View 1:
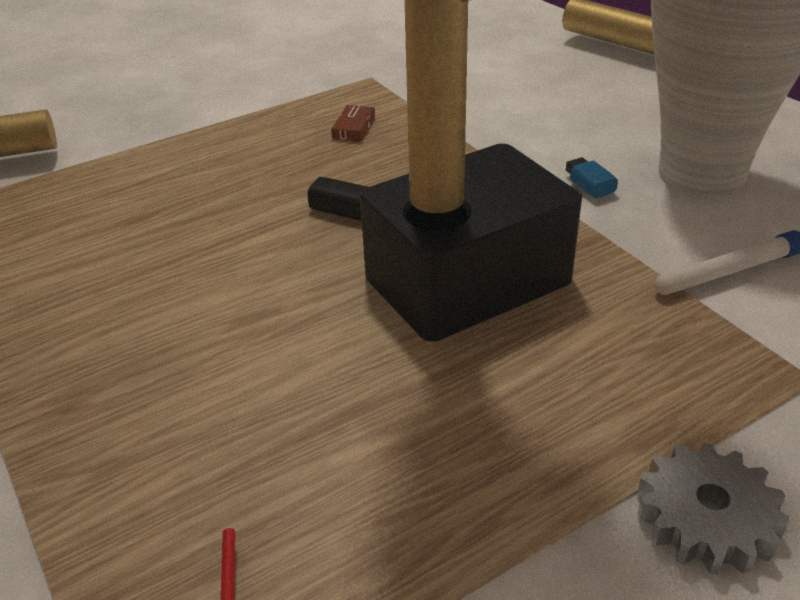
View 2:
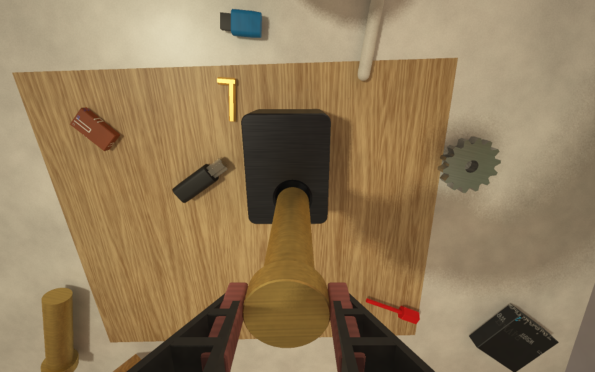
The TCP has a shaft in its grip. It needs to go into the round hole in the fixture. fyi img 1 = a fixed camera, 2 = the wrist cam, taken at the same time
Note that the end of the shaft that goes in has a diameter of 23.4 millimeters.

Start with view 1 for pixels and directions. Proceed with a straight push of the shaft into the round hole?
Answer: Yes. It's lined up and straight, so guide it straight in.
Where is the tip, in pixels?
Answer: (436, 198)
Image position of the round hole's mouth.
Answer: (436, 211)
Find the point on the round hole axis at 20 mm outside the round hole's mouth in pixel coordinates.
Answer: (436, 171)
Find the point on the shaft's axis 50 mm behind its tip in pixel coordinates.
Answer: (436, 89)
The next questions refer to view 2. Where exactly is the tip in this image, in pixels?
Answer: (292, 202)
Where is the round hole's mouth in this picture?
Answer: (292, 198)
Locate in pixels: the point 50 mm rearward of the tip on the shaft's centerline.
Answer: (290, 237)
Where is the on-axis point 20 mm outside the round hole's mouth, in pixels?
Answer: (291, 209)
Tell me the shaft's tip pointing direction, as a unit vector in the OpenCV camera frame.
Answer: [0.00, -0.34, 0.94]
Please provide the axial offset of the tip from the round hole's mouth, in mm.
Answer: 7.0 mm
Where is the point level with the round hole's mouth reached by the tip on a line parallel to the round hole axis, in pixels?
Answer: (293, 198)
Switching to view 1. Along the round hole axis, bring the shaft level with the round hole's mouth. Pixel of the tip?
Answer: (436, 211)
